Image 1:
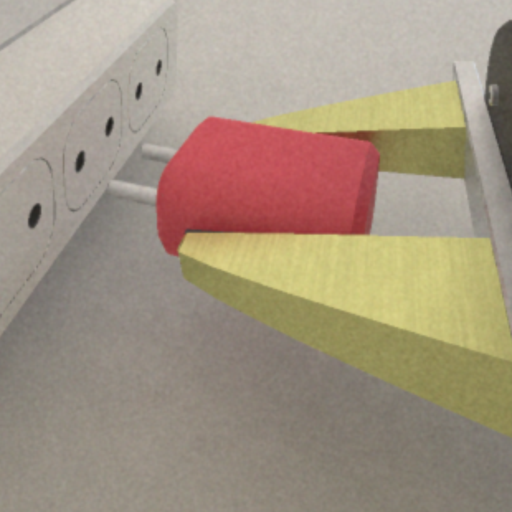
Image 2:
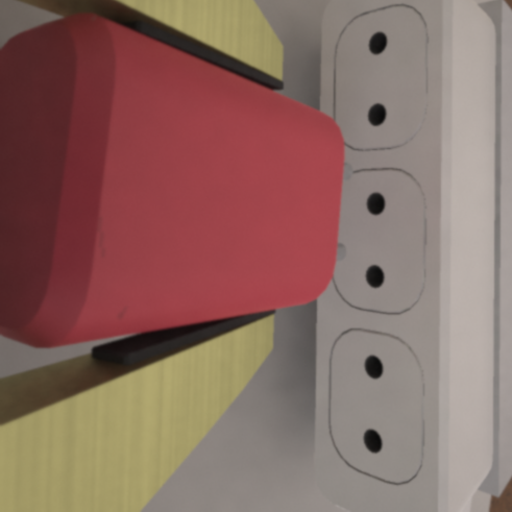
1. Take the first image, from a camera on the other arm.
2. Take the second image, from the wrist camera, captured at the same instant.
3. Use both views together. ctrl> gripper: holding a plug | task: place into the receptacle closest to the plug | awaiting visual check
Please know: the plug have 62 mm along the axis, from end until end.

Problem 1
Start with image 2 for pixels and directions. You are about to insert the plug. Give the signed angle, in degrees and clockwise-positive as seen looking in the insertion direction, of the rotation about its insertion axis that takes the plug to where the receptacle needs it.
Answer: -2°
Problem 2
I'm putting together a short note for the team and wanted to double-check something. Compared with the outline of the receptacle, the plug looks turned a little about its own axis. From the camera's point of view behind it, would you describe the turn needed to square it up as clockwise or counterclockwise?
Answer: Counterclockwise
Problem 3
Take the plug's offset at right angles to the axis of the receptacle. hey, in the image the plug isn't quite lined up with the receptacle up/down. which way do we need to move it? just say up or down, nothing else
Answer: down
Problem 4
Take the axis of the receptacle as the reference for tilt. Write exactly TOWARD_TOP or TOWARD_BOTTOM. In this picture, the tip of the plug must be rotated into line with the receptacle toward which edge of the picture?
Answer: TOWARD_TOP
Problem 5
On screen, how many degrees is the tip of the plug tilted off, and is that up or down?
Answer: 4°, down
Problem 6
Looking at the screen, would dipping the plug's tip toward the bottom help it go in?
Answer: No
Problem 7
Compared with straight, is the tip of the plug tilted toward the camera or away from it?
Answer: The tip is tilted 4° away from the camera.
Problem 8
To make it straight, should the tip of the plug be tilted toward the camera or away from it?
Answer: The tip should be tilted 4° toward the camera.
